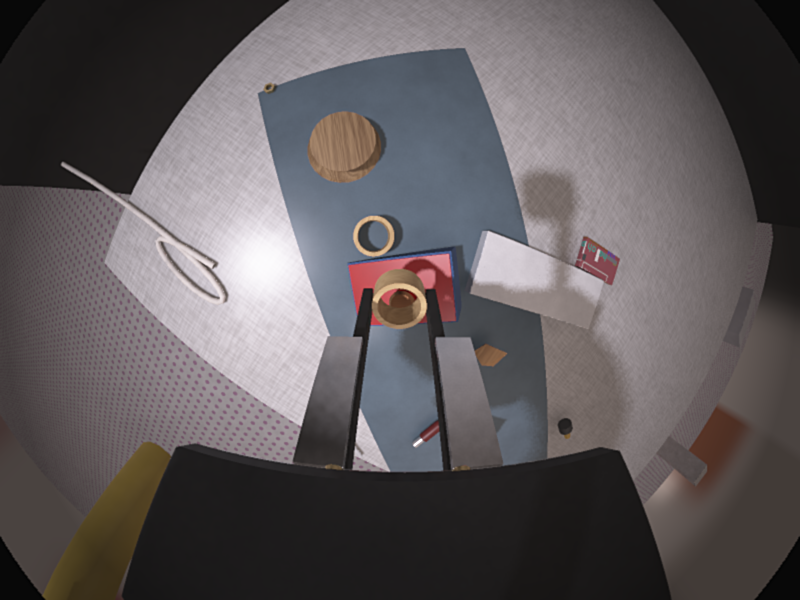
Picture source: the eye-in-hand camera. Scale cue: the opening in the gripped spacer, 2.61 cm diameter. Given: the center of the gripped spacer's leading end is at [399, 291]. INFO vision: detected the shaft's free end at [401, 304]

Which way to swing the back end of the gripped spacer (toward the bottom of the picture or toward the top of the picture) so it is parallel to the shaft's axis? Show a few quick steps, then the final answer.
Leading end at [399, 291]
10 mm back along its center line: [399, 299]
If it were straight, that would be at [395, 295]
The difference has a component of 4.3 px toward the bottom of the picture
At about 1.56 px/mm, that's 4.3 / 1.56 = 2.8 mm
Its back end leans asin(2.8 / 10) = 16° that way, so its leading end points toward the top of the picture
Answer: Up
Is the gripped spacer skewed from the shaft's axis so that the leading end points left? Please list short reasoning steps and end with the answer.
Leading end at [399, 291]
10 mm back along its center line: [399, 299]
If it were straight, that would be at [395, 295]
The difference has a component of 3.9 px right
At about 1.56 px/mm, that's 3.9 / 1.56 = 2.5 mm
Its back end leans asin(2.5 / 10) = 14° that way, so its leading end points left
Answer: Yes
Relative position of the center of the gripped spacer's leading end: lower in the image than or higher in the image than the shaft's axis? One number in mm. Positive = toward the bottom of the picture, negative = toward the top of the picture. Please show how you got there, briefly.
Leading end at [399, 291], shaft at [401, 304]
Gap along the axis ≈ 12.6 mm
Pushed straight on, it lands at [404, 286]
Its miss has a component of 18.3 px toward the top of the picture
Scale that way ≈ 1.39 px/mm
Offset = 18.3 / 1.39 = 13.2 mm
Answer: -13.2
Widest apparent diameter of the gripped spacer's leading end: 50 px
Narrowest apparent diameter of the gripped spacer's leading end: 43 px
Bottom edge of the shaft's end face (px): [401, 315]
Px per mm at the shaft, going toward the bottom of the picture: 1.4
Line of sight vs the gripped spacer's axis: 30 degrees
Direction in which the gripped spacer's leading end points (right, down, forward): [0.00, -0.53, 0.85]
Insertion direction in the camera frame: [0.26, -0.26, 0.93]
